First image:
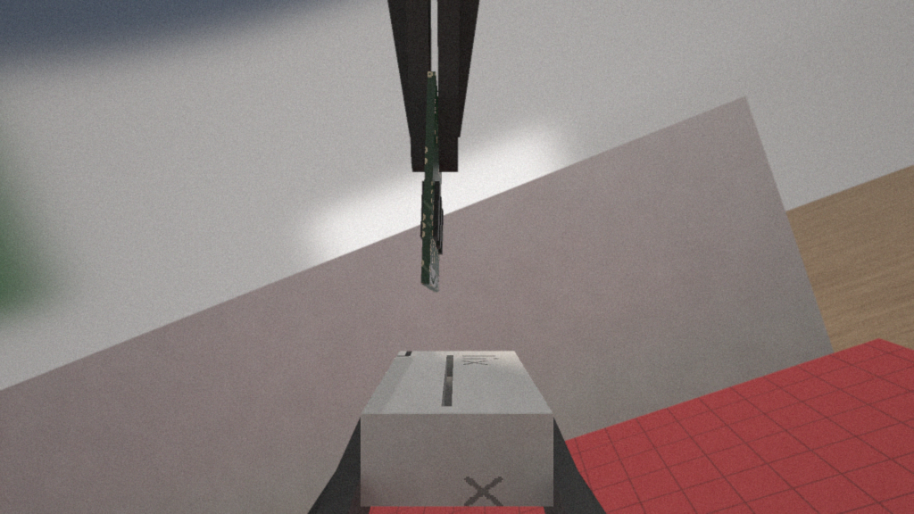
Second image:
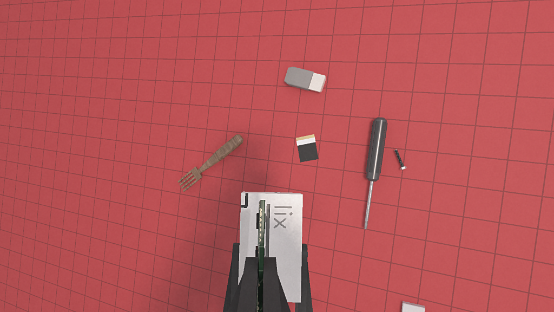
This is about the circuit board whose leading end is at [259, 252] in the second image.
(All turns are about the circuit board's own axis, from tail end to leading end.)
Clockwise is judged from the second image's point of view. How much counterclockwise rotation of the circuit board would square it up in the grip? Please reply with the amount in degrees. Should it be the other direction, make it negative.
-0.1
